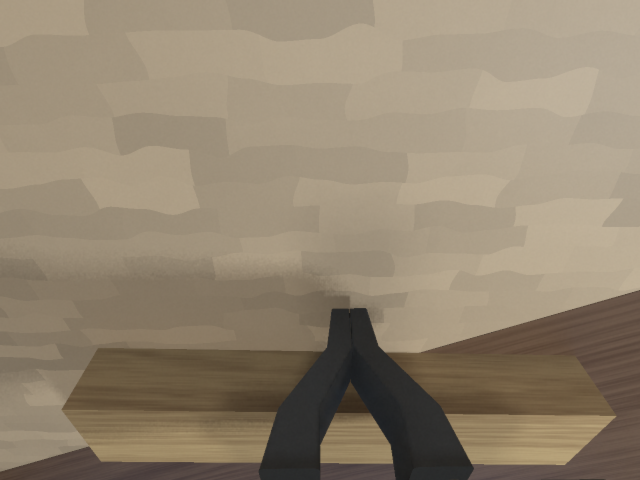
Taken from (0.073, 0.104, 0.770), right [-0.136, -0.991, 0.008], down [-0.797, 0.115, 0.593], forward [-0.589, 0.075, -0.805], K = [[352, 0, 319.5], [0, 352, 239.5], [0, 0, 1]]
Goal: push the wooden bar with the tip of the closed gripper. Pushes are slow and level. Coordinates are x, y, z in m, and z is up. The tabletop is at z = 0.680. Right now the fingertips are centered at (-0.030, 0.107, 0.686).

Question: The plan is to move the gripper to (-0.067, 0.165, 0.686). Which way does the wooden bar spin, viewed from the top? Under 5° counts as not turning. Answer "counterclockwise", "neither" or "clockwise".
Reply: counterclockwise
